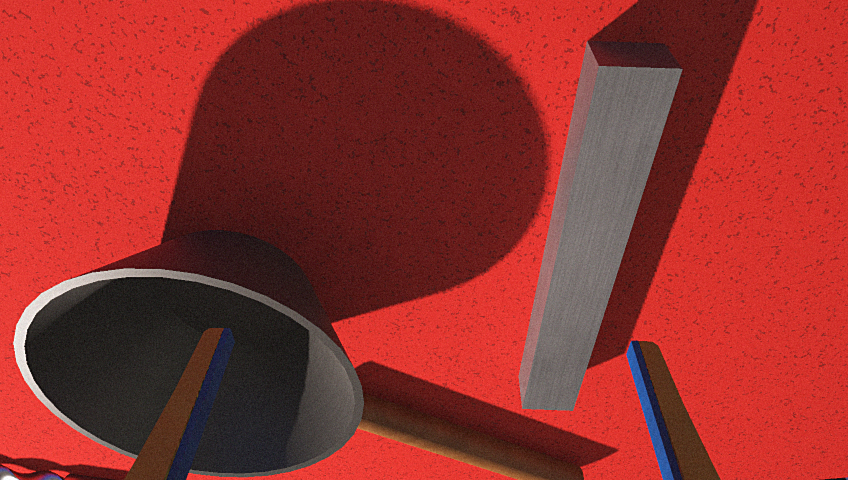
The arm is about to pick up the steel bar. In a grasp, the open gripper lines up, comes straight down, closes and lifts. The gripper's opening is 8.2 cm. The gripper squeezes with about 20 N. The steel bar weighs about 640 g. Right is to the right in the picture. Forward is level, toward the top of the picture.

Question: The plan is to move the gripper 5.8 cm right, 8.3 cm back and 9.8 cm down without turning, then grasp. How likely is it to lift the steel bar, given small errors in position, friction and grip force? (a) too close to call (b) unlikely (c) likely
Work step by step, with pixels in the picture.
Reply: Open fingertips: (474, 290) and (668, 296)
Their height above the table: 0.8 cm
Way in: clear.
The fingers overlap it by 1.1 cm from their tips.
Width at the pads: 2.4 cm
Once gripped, the pads press on it head-on.
Weight: about 640 g
Center of mass: (578, 263), 1.9 cm horizontally from the middle of where it's gripped
The pads can hold that.
Answer: c

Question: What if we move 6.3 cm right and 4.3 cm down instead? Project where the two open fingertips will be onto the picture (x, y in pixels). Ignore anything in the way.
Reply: (516, 213) and (831, 222)

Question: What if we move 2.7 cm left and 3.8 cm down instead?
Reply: (172, 218) and (489, 227)
